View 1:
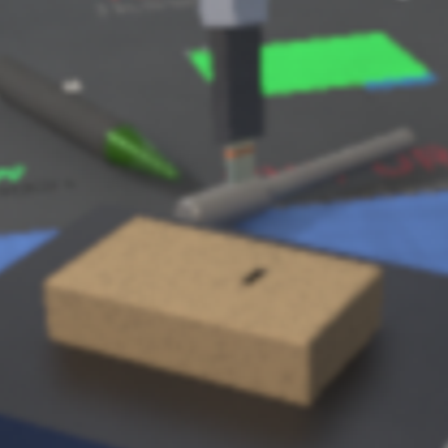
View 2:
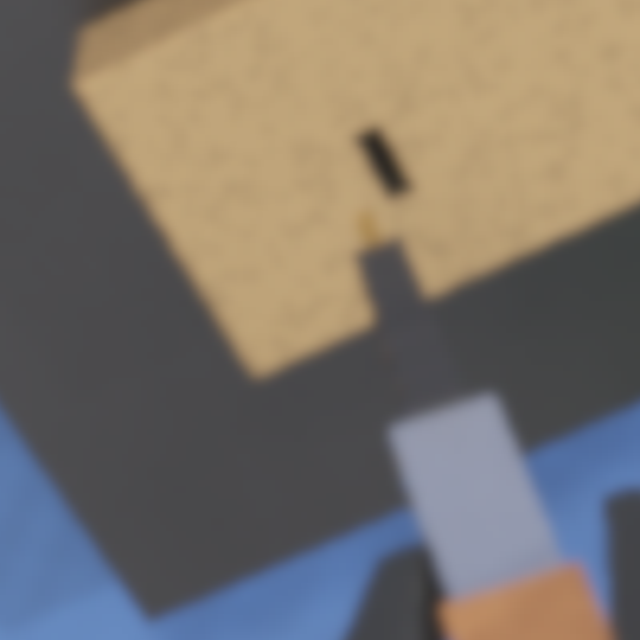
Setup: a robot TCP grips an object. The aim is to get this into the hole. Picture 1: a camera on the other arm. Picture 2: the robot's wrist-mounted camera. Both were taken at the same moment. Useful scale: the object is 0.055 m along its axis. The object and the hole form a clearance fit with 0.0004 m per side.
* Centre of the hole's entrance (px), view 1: (254, 276)
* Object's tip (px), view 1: (241, 181)
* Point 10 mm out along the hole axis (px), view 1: (253, 223)
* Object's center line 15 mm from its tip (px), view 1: (237, 90)
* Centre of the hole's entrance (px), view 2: (384, 163)
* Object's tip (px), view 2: (370, 240)
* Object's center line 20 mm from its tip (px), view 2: (433, 404)
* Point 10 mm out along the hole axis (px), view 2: (389, 221)
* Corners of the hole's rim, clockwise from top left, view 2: (355, 137), (377, 127), (412, 188), (390, 198)
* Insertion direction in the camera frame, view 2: [-0.10, -0.47, 0.88]
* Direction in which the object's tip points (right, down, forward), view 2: [-0.26, -0.54, 0.80]
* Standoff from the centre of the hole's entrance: 19.3 mm
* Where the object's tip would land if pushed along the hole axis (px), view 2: (360, 124)
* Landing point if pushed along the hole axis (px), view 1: (244, 285)
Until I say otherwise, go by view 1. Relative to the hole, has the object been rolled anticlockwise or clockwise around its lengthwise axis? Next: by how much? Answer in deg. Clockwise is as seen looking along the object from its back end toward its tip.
13° clockwise
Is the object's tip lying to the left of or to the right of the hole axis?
Left
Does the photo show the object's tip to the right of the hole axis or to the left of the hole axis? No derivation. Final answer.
Left
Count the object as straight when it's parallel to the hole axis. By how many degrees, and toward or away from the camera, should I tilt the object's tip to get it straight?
11 degrees, away from the camera.
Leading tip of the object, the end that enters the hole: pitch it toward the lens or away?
Away
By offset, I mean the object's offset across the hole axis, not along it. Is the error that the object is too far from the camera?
No
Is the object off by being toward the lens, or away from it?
Toward the lens, 3.4 mm.
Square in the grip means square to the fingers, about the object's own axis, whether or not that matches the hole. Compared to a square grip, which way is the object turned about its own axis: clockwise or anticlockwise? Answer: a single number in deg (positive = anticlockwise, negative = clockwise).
-5
